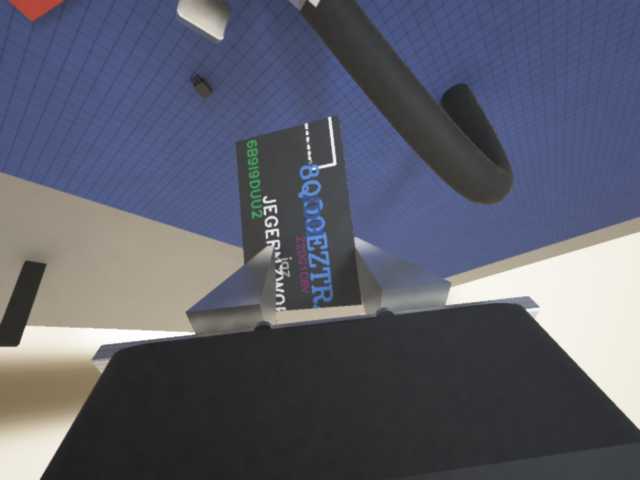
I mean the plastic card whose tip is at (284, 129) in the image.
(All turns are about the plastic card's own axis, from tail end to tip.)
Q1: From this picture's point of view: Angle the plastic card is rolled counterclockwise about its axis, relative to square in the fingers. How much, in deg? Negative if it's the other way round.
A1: +18
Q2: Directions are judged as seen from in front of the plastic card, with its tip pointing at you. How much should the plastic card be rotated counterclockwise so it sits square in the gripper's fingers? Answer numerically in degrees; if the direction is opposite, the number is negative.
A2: +18
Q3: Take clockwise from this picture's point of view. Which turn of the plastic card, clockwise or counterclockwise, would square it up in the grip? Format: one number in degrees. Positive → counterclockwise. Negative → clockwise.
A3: -18
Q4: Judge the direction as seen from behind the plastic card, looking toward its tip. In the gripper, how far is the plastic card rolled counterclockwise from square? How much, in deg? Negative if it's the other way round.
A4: +18
